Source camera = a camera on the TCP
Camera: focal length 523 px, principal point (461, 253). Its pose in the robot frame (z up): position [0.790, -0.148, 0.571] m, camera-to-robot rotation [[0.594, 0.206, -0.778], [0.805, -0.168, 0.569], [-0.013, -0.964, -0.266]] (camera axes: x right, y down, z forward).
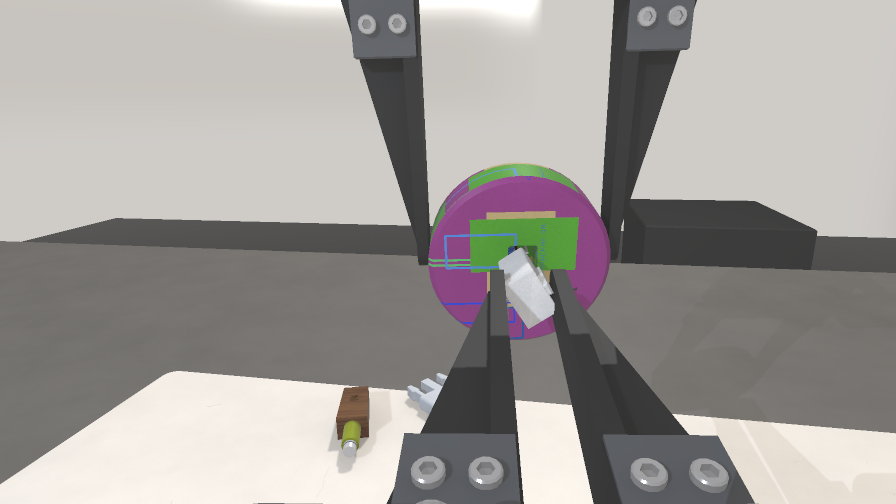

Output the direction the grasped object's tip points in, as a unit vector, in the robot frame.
[-0.81, 0.59, 0.00]

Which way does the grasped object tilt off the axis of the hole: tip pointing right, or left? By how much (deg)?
2° left

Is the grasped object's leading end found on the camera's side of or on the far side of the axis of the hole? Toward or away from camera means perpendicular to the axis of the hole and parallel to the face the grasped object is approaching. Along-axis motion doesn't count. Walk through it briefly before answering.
Tip at (519, 269), hole at (522, 262)
Gap along the axis ≈ 5.4 mm
Pushed straight in, it lands at (517, 261)
Its miss has a component of 2.7 px towards the camera
Scale that way ≈ 2.95 px/mm
Offset = 2.7 / 2.95 = 0.9 mm
Final answer: camera's side

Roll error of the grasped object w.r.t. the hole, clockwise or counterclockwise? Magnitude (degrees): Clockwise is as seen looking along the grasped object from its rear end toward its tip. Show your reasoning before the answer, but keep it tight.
Across its tip, its midline runs from (507, 276) to (531, 261)
Matched to the hole, that would run from (504, 269) to (533, 268)
So it's rolled about 32° counterclockwise
Final answer: 32° counterclockwise

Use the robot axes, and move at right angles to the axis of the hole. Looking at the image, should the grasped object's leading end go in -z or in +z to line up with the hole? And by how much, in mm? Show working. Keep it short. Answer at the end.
Move right ≈ 1.4 mm, along [0.61, 0.76, 0.24]
Move away from the camera ≈ 0.9 mm, along [0.02, 0.29, -0.96]
z: 1.4 × 0.24 + 0.9 × -0.96 = -0.5 mm
Final answer: 0.5 mm -z

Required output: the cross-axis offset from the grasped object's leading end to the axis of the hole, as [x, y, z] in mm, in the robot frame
[0.9, 1.3, -0.5]

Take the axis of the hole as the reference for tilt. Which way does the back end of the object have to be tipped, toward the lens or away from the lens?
Away from the lens

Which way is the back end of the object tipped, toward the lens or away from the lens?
Toward the lens

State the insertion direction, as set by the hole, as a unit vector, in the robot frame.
[-0.79, 0.59, 0.16]

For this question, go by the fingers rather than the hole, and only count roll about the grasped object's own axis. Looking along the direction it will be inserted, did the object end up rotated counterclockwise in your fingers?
Yes

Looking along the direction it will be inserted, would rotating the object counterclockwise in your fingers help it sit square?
No

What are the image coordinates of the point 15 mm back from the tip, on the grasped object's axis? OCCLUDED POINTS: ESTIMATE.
(525, 285)

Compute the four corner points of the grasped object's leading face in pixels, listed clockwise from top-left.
(497, 261), (521, 246), (541, 276), (516, 291)

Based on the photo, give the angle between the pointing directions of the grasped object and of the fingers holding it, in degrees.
10

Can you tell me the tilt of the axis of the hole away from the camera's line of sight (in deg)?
26

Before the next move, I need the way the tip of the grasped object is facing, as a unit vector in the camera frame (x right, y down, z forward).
[0.00, -0.27, 0.96]

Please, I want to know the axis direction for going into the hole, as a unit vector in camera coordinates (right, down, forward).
[0.00, -0.42, 0.91]
